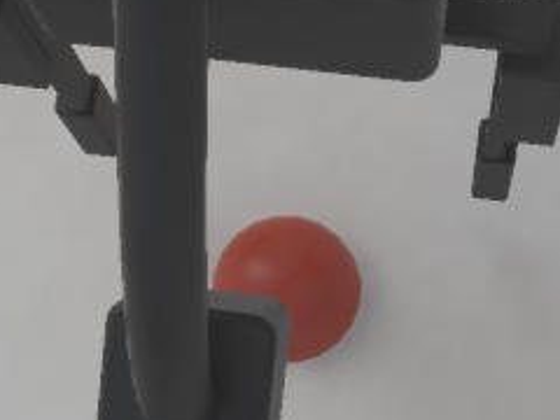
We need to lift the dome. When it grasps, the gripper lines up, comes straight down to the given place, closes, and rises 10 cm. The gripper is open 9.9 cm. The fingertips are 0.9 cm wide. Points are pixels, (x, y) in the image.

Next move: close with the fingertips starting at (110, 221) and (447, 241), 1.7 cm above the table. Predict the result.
It slips out as the fingers close.
